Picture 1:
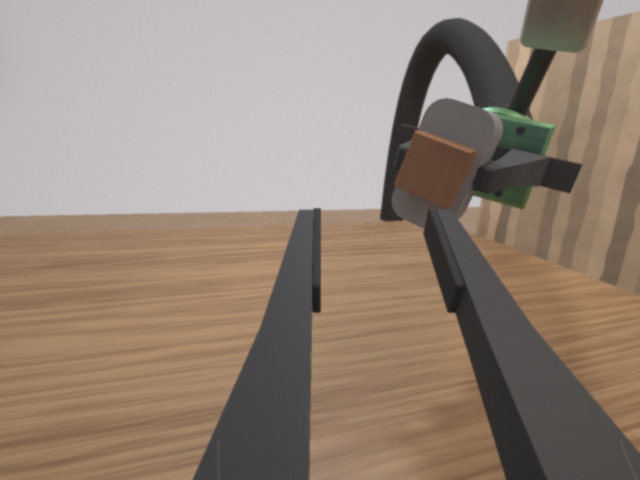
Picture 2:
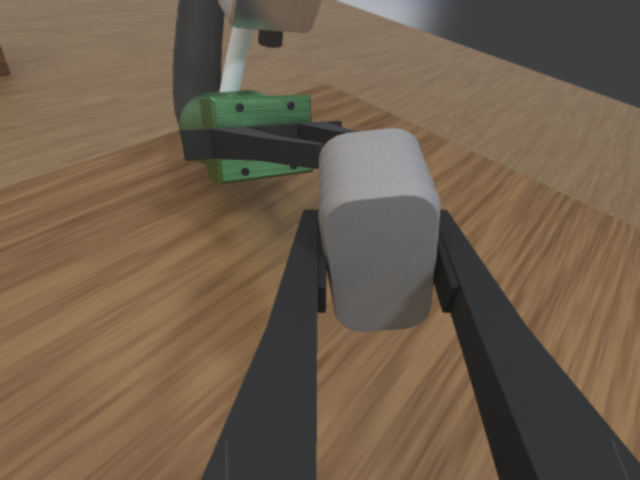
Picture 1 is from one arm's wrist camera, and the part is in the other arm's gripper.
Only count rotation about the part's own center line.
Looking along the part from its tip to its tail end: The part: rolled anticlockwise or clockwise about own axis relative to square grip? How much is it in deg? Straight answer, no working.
7.3° clockwise

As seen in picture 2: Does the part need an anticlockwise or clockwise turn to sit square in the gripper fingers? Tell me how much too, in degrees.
7.3° clockwise

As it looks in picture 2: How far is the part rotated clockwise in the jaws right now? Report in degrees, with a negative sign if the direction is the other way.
-7.3

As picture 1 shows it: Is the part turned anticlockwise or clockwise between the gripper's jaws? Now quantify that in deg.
7.3° clockwise
